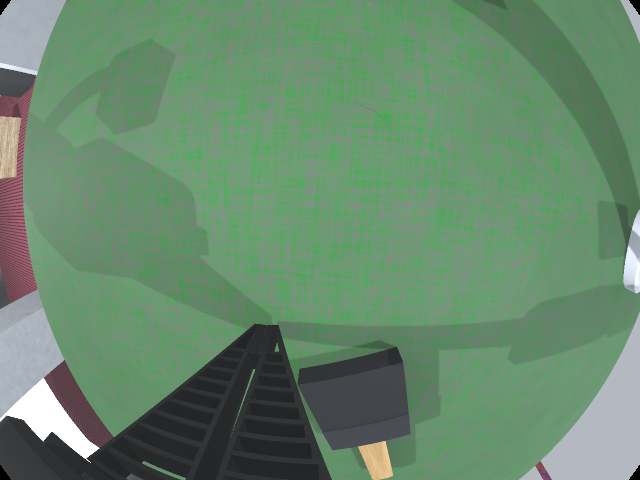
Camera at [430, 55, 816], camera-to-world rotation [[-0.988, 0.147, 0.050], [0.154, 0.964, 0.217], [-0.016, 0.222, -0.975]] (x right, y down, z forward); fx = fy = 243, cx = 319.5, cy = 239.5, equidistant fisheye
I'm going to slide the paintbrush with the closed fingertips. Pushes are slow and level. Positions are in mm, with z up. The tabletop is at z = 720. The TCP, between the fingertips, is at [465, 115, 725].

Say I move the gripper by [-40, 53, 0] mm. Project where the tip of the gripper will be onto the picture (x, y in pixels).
[363, 398]

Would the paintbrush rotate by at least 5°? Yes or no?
Yes

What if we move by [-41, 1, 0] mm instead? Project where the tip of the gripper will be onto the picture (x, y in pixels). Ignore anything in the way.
[358, 324]

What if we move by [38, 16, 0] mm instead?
[208, 359]
